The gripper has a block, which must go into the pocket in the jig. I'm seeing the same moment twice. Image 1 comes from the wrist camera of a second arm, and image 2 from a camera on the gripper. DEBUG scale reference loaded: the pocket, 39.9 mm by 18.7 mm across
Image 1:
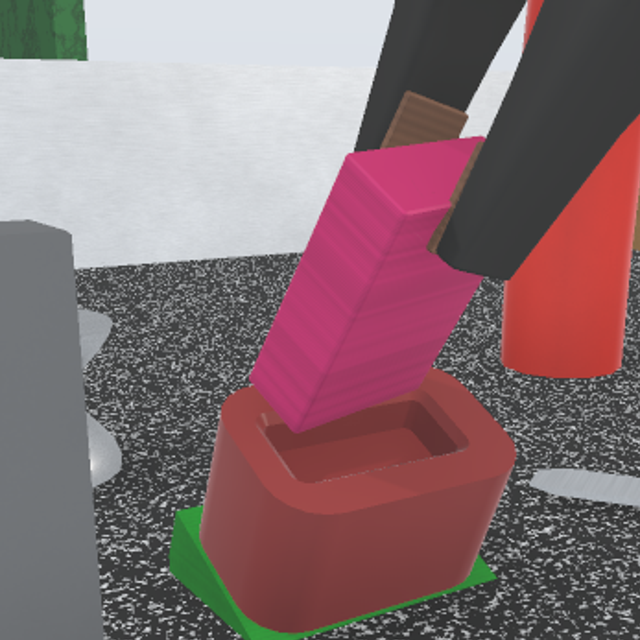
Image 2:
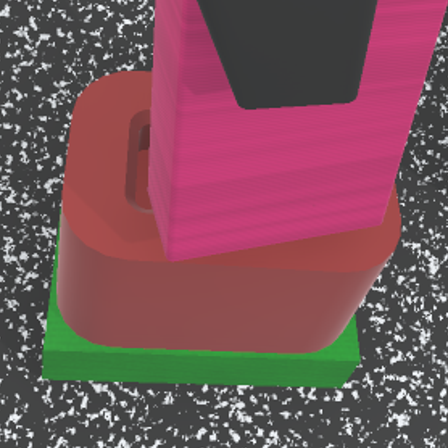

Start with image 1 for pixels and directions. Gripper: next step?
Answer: Tilt the block's back end 10° left and 5° farther from the camera, pivoting on its leading end. Turn it 13° clockwise, as seen from its back end. Move the block 8.5 mm right and 7.8 mm closer to the camera. Then slide it straight in.

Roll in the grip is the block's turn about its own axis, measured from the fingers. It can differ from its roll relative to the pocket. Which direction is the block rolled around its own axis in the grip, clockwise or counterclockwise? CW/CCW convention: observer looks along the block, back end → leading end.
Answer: counterclockwise

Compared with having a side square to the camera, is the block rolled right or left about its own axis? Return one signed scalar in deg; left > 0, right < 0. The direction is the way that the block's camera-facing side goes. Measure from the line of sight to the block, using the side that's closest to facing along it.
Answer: +32
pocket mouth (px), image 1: [365, 432]
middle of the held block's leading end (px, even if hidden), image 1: [336, 384]
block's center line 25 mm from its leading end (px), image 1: [380, 298]
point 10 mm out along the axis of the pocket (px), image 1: [375, 395]
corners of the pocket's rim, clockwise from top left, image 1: [261, 419], [419, 392], [464, 443], [302, 478]
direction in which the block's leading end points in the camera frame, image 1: [-0.40, 0.65, 0.64]
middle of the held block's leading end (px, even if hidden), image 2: [265, 207]
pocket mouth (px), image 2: [247, 166]
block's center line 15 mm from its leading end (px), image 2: [275, 144]
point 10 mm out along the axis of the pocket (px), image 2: [258, 134]
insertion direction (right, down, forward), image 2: [-0.22, 0.64, 0.74]
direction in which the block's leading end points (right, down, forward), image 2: [-0.13, 0.77, 0.63]
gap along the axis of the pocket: 4.5 mm
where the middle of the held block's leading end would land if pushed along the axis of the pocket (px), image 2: [260, 221]
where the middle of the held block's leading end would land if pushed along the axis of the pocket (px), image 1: [332, 400]

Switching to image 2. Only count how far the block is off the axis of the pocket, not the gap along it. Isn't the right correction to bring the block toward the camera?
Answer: No

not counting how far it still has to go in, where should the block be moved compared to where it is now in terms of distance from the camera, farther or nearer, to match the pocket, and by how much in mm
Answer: farther, 10.2 mm
